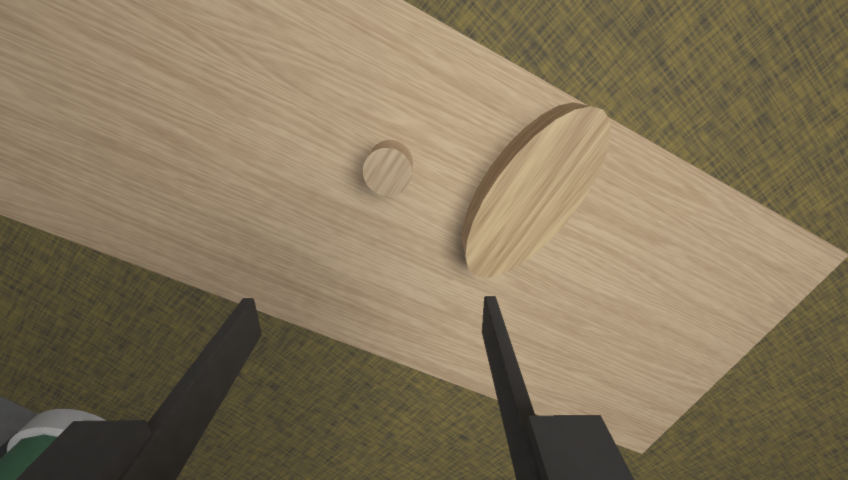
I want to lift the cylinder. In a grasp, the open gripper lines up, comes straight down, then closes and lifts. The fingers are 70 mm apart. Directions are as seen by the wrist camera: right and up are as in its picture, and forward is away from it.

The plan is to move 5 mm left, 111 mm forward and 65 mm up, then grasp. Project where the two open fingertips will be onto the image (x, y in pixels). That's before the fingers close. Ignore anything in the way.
(329, 171) and (445, 170)

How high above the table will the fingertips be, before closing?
18 mm

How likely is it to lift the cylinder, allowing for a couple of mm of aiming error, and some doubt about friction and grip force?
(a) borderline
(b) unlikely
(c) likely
c
